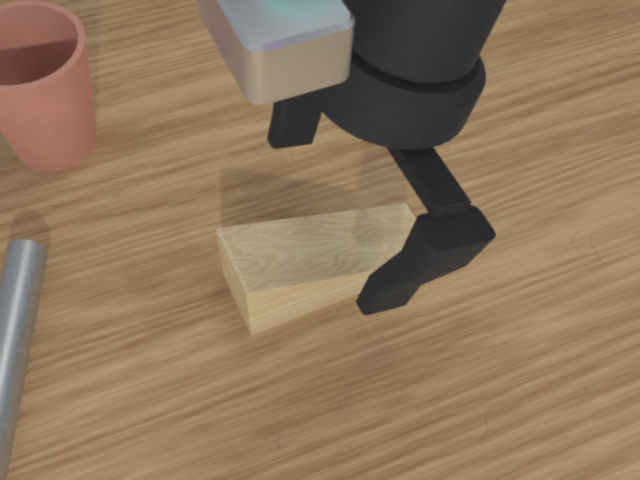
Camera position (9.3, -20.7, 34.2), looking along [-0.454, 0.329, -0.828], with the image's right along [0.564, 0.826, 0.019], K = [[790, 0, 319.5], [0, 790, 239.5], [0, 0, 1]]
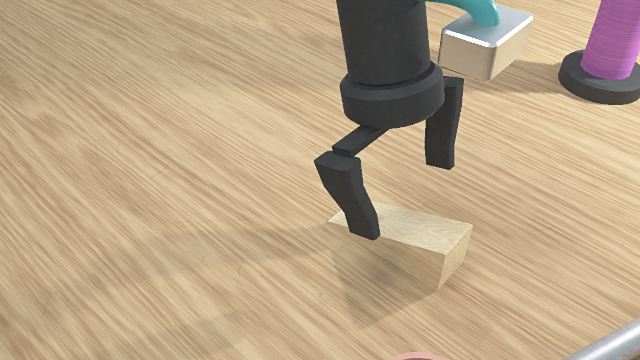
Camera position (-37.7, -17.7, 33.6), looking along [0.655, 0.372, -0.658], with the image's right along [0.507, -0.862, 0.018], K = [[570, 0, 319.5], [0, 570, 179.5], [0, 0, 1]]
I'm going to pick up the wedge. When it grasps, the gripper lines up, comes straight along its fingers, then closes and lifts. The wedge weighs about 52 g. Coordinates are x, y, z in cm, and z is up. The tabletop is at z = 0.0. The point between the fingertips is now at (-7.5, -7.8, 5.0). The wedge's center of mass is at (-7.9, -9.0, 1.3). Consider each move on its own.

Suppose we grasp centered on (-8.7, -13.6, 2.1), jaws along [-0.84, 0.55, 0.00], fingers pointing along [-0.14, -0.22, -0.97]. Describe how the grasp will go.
It slips out as the fingers close.

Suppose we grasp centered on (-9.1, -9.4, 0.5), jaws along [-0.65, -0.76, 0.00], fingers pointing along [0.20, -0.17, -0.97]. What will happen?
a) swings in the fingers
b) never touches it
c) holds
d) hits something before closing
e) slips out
d

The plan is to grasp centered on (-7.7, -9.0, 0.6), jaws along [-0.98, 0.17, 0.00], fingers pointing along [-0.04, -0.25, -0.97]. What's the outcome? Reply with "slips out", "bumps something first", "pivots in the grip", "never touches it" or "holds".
holds

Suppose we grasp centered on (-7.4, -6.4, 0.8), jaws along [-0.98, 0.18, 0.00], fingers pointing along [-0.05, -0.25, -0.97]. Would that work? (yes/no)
yes

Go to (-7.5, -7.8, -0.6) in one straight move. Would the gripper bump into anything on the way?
Yes

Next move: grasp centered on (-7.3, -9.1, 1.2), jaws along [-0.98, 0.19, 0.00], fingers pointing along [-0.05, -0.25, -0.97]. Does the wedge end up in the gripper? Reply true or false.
true

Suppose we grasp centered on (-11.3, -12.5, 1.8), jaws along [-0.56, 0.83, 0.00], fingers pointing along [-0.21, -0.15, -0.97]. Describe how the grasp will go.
A finger catches its edge, and pushes it aside.

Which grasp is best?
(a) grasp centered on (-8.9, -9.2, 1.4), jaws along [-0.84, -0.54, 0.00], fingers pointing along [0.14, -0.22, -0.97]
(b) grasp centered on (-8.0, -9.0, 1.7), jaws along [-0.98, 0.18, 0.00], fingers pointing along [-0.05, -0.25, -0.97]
(b)

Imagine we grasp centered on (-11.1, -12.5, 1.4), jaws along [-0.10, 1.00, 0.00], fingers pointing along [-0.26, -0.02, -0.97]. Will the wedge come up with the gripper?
No

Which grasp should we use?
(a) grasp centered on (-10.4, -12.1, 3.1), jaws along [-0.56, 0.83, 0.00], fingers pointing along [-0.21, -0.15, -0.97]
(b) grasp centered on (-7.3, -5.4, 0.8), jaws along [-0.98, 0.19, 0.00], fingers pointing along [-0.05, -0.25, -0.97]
(b)
